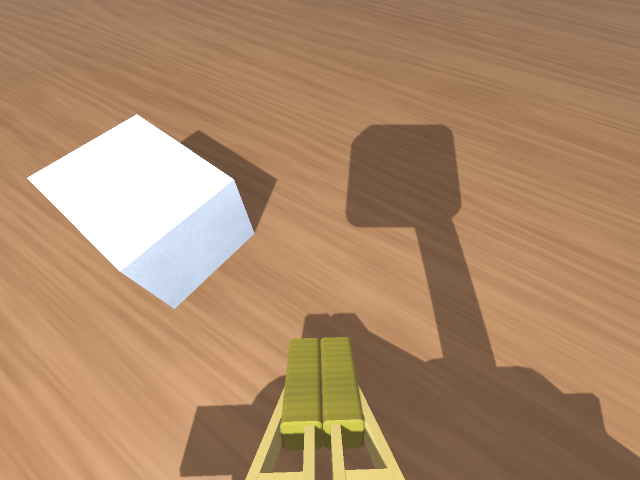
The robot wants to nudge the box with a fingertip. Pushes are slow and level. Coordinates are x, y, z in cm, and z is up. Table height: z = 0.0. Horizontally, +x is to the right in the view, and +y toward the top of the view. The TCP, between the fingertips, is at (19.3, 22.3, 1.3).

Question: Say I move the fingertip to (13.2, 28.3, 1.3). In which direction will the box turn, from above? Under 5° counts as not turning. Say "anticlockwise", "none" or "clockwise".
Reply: anticlockwise

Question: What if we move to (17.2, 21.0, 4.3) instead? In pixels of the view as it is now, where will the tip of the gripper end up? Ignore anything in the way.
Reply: (232, 378)

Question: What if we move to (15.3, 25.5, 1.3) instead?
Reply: (222, 267)
